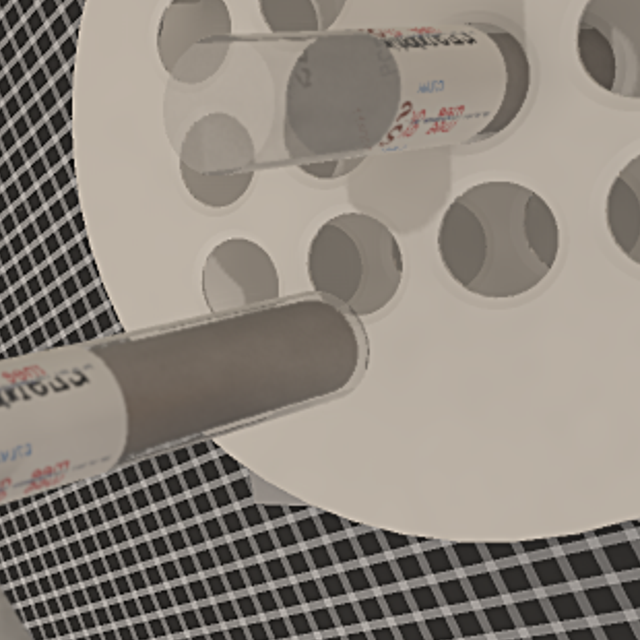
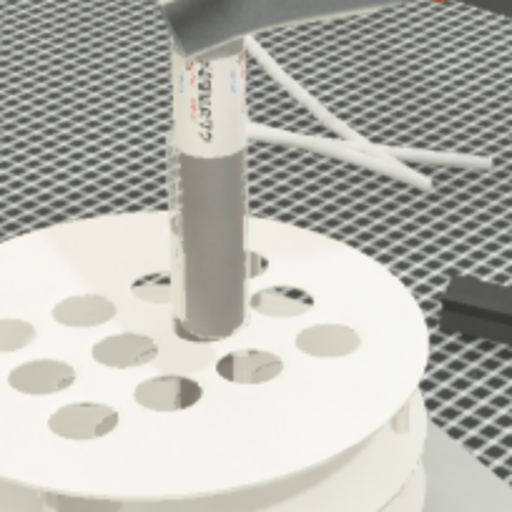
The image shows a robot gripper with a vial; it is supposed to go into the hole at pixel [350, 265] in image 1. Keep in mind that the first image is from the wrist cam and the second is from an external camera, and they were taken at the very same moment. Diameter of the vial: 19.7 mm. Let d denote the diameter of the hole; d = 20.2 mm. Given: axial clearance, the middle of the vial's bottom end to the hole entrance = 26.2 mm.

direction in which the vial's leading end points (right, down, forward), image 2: [0.00, 0.90, 0.44]
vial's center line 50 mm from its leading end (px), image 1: [113, 401]
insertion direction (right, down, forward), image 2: [0.00, 0.90, 0.44]
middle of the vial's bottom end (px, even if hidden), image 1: [320, 345]
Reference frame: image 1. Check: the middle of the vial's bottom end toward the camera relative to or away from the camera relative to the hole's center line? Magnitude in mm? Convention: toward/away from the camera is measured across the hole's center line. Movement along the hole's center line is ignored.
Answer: toward, 8.6 mm
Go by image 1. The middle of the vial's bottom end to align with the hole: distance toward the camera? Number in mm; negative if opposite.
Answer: -8.6
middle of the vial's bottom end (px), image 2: [215, 322]
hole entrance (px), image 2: [167, 390]
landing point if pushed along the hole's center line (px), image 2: [217, 400]
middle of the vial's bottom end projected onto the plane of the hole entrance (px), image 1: [408, 321]
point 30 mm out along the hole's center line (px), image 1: [248, 287]
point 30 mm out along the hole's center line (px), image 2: [164, 301]
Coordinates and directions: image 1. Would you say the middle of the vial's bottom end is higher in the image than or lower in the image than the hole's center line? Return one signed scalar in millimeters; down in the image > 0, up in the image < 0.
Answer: 13.1
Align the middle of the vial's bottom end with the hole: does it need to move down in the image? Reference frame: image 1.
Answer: no
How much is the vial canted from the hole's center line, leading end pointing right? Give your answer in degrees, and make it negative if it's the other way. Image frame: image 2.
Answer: 0.0
